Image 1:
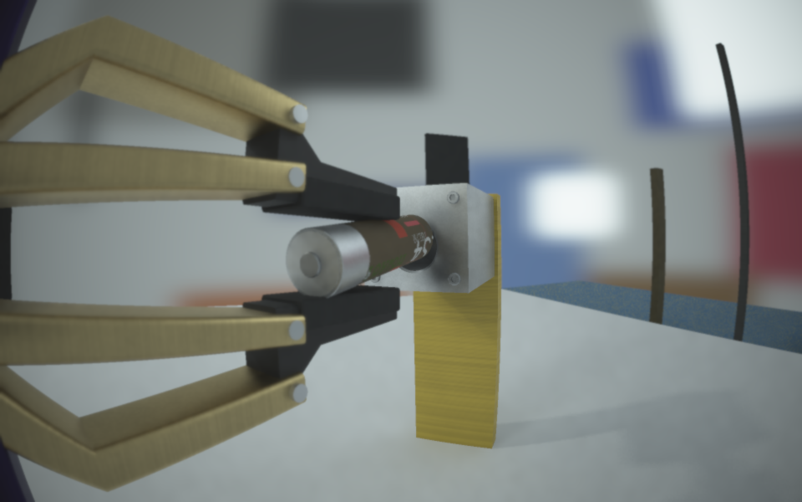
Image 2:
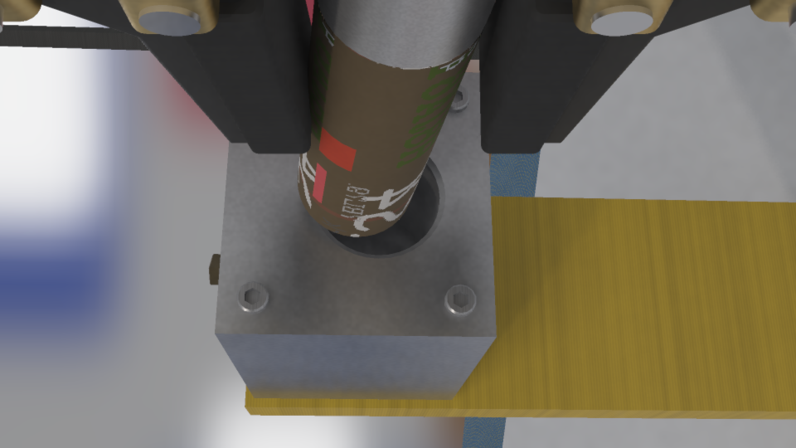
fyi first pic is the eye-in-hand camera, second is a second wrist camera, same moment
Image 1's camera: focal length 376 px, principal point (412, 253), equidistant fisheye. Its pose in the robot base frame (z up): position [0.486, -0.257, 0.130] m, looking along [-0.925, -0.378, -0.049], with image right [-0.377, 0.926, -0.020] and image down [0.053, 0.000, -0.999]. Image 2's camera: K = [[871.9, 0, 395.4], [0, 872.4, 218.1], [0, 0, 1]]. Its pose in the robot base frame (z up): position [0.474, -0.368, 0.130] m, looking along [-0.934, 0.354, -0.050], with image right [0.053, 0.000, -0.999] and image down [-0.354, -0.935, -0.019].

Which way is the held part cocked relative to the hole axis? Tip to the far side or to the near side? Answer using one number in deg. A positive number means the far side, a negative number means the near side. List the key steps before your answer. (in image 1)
If it were straight, the held part would be seen about 22° from end-on
It's seen about 23° from end-on
Its back end leans 23 - 22 = 1° to the far side, so its tip points to the near side
Final answer: -1
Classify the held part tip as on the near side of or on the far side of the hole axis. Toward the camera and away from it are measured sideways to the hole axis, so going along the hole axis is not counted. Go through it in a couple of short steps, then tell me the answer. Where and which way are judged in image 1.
Image 1: tip at (411, 237), hole at (413, 246)
Image 2: tip at (355, 183), hole at (378, 194)
Let g be the gap along the axis, d the offset away from image 1's camera, and s the offset downward in image 1
s ≈ -3.8 mm
In image 1 it looks 0.1 mm out along the axis: 0.38 g + 0.93 d + 0.03 s = 0.1
In image 2 it looks 1.5 mm out along the axis: 0.38 g - 0.92 d + 0.12 s = 1.5
Solving: g = 2.9 mm, d = -0.9 mm
Final answer: near side
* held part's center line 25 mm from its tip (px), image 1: (383, 244)
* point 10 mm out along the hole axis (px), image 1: (403, 247)
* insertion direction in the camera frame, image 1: [0.38, -0.05, 0.92]
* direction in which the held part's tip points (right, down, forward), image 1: [0.38, -0.14, 0.92]
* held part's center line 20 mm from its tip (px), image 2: (369, 127)
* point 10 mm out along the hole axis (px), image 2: (380, 169)
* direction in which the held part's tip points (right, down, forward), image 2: [-0.14, 0.35, 0.93]
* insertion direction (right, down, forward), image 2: [-0.05, 0.35, 0.93]
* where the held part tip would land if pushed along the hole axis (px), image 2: (355, 190)
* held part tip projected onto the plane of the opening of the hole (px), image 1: (414, 237)
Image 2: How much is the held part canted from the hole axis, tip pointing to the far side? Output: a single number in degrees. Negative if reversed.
0
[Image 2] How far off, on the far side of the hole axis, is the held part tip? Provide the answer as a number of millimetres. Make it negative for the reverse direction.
0.5
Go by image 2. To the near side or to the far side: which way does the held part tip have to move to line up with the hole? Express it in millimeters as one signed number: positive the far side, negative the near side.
-0.5
